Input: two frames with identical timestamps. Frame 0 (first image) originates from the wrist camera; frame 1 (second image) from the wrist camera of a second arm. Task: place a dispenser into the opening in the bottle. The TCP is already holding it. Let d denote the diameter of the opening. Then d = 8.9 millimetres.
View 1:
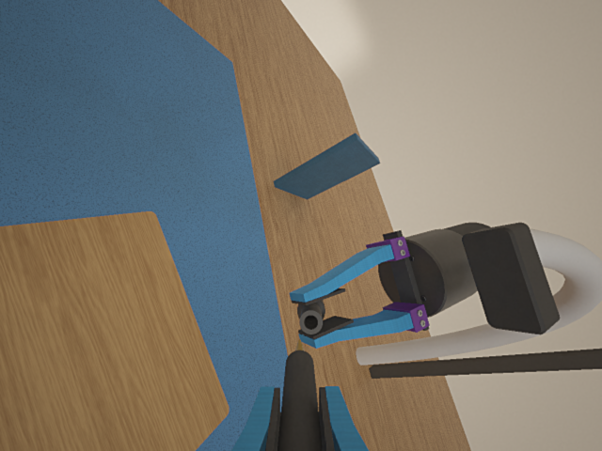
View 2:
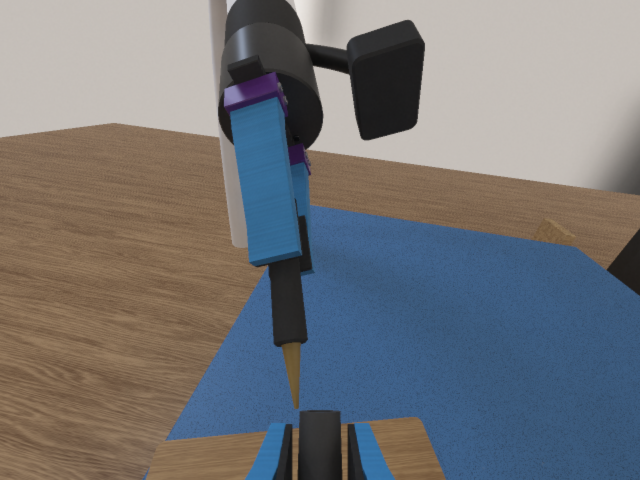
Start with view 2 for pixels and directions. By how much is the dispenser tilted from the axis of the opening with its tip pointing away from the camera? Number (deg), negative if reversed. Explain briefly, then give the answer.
Tip at [296, 408]
50 mm back along its center line: [286, 286]
If it were straight, that would be at [301, 285]
The difference has a component of 0.5 px nearer to the camera
At about 0.72 px/mm, that's 0.5 / 0.72 = 0.7 mm
Its rear end leans asin(0.7 / 50) = 1° that way, so its tip points further from the camera
=> 1
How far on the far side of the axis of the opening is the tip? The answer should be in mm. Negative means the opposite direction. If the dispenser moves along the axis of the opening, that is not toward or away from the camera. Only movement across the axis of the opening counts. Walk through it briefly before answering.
View 2: tip at [296, 408], opening at [320, 411]
View 1: tip at [299, 340], opening at [311, 322]
Let g be the gap along the axis, d the offset away from view 2's camera, and s the offset to the right in view 2
s ≈ -8.7 mm
In view 2 it looks 0.8 mm out along the axis: 1.0 g + 0.06 d = 0.8
In view 1 it looks -6.9 mm across the axis (right is positive): -0.96 d - 0.29 s = -6.9
Solving: g = 0.2 mm, d = 9.8 mm
=> 9.8
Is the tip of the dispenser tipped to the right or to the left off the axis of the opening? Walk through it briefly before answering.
Tip at [296, 408]
50 mm back along its center line: [286, 286]
If it were straight, that would be at [301, 285]
The difference has a component of 14.7 px to the left
At about 2.09 px/mm, that's 14.7 / 2.09 = 7.0 mm
Its rear end leans asin(7.0 / 50) = 8° that way, so its tip points to the right
=> right
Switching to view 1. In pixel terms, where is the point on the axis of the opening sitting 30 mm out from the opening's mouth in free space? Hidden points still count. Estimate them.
[310, 339]
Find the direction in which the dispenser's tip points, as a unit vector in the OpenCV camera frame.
[-0.01, -0.03, 1.00]
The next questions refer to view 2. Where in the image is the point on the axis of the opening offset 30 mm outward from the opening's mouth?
[320, 324]
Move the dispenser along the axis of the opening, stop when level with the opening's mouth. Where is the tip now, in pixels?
[296, 409]
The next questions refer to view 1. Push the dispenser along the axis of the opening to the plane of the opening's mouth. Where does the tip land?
[299, 340]
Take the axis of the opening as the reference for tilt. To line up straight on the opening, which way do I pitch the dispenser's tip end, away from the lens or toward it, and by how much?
Away from the lens, 7°
